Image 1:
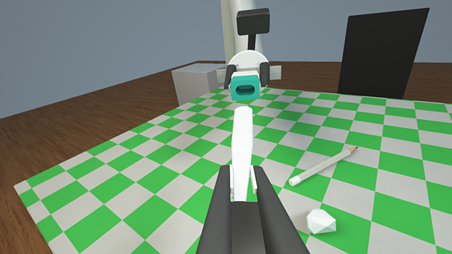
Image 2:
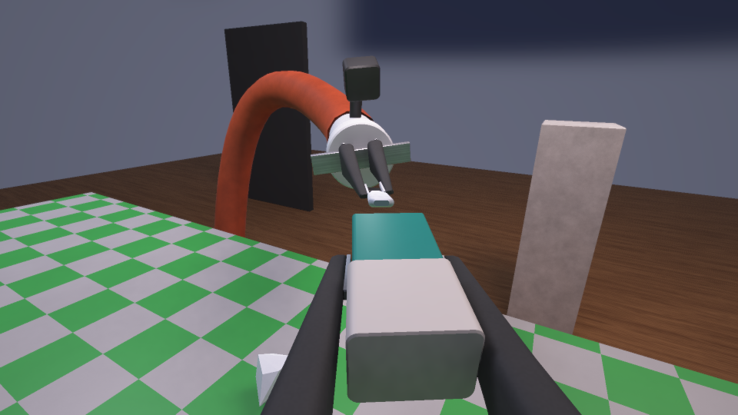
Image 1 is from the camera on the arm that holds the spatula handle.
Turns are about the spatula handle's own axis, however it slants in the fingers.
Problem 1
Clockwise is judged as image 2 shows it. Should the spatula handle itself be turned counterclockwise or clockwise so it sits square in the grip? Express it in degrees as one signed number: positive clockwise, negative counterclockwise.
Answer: -9
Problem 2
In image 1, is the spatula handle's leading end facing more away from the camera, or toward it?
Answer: away
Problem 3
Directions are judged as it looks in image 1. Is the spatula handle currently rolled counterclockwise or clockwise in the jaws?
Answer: counterclockwise
